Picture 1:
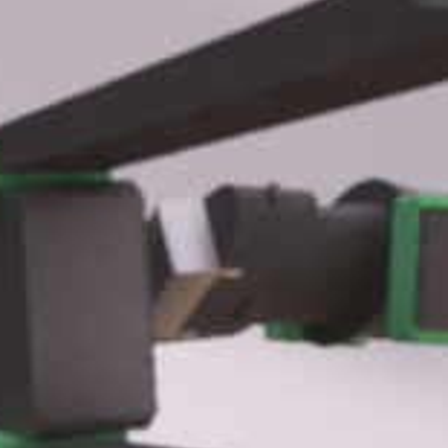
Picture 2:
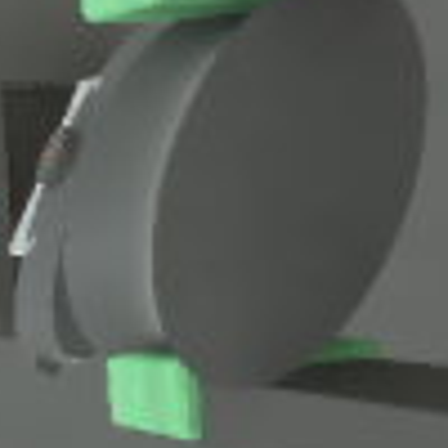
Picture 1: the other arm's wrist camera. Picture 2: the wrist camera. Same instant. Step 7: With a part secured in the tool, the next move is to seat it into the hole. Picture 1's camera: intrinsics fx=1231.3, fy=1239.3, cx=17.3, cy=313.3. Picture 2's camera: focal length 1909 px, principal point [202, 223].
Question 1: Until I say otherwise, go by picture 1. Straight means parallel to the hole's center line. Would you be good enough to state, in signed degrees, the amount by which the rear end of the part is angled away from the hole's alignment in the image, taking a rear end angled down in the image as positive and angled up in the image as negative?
+2°
